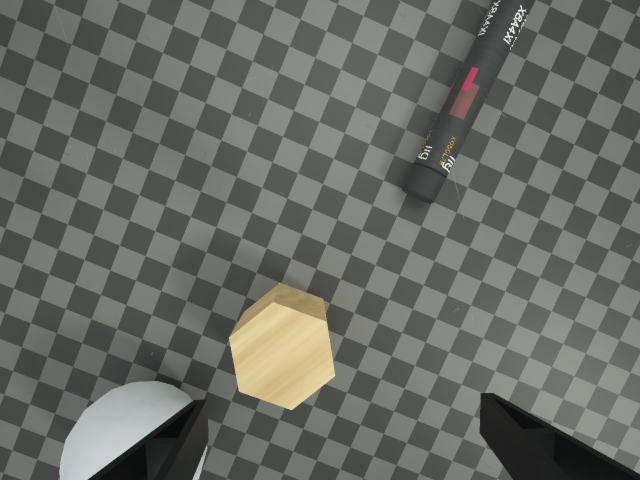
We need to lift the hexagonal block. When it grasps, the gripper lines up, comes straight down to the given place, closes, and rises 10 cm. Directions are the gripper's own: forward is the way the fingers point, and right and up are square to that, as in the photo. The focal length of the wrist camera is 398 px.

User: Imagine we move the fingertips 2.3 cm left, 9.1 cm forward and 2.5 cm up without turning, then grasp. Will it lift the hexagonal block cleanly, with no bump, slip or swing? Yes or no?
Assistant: No

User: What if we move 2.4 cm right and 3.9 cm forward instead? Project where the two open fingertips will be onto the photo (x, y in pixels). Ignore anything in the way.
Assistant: [293, 365] and [498, 360]

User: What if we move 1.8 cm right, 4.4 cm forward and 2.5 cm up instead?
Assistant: [278, 300] and [479, 297]

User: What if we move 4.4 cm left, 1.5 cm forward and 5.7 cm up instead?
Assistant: [73, 226] and [330, 223]
